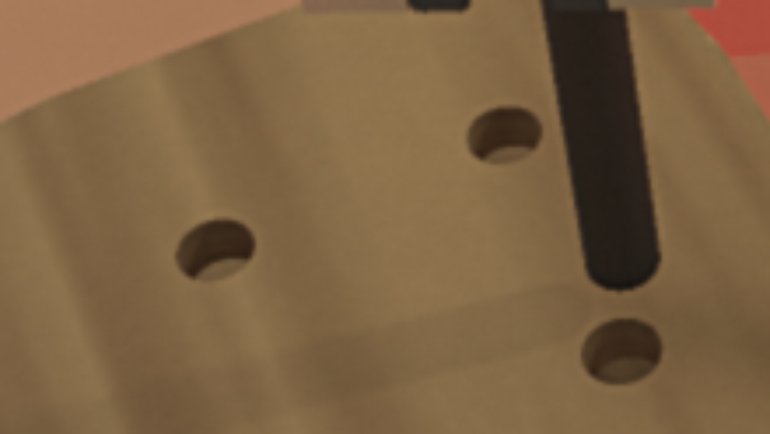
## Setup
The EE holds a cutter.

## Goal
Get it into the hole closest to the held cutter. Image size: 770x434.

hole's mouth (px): (621, 351)
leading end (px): (623, 265)
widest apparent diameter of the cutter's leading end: 77 px
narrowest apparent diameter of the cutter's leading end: 60 px
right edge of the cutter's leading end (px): (661, 258)
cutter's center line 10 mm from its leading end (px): (600, 118)
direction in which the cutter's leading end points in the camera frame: [0.03, 0.74, 0.67]
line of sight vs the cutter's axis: 39 degrees
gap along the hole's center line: 2 mm
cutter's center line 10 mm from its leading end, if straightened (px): (600, 118)
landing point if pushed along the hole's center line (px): (628, 294)

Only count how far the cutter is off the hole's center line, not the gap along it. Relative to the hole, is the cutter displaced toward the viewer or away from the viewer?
Away from the viewer

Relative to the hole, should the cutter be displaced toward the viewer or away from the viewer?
Toward the viewer

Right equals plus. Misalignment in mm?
1 mm

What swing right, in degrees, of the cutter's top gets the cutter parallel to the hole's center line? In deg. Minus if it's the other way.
0
